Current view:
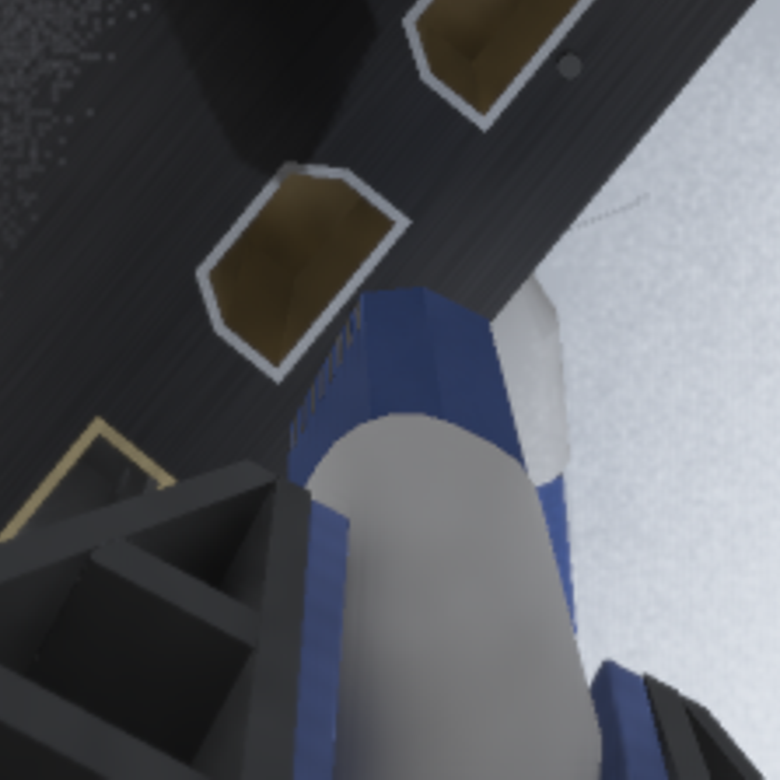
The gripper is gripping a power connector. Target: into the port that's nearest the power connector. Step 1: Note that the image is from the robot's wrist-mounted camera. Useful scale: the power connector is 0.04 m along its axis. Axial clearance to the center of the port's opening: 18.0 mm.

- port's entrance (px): [292, 259]
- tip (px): [382, 384]
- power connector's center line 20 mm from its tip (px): [399, 588]
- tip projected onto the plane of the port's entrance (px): [385, 275]
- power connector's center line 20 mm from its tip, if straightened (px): [376, 571]

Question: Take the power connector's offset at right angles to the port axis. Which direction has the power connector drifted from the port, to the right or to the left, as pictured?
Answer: It has drifted to the right.

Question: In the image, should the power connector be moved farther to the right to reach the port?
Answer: No

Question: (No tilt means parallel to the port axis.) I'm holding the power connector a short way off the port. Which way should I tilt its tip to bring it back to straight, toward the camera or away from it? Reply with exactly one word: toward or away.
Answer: away

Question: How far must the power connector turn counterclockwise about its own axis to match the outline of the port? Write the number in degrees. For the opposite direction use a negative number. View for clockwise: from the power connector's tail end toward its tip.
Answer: -11

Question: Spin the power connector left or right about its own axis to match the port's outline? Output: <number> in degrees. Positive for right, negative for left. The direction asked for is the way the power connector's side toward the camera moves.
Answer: +11
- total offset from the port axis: 8.0 mm
